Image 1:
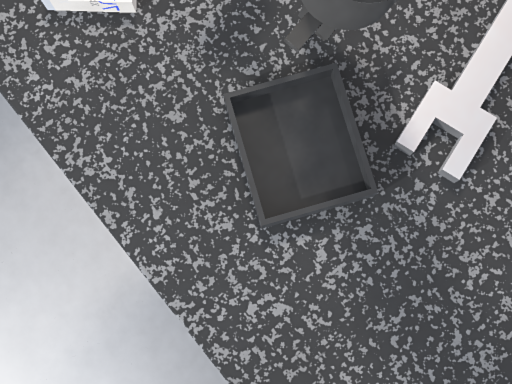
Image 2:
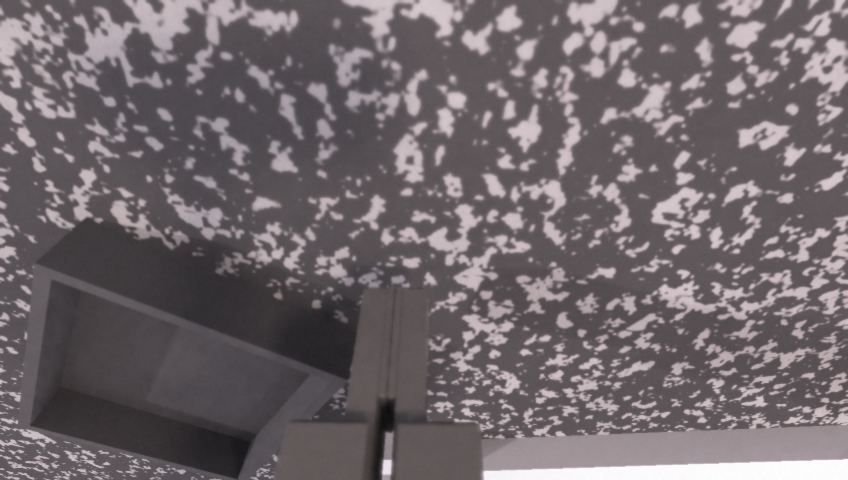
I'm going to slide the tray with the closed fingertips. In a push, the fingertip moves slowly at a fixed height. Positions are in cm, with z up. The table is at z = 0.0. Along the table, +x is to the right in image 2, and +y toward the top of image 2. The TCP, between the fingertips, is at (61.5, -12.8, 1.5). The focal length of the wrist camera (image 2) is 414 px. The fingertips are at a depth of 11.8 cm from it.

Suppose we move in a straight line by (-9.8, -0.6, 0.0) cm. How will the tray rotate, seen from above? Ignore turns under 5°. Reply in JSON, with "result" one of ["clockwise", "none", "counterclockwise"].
{"result": "counterclockwise"}
